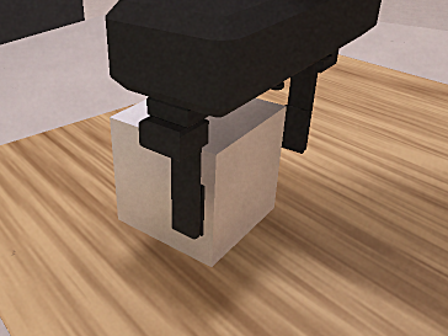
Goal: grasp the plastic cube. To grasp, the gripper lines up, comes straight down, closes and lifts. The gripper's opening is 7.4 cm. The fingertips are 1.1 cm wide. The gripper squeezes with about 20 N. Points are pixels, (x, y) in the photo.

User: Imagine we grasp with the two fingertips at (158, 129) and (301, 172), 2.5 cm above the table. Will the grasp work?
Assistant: Yes
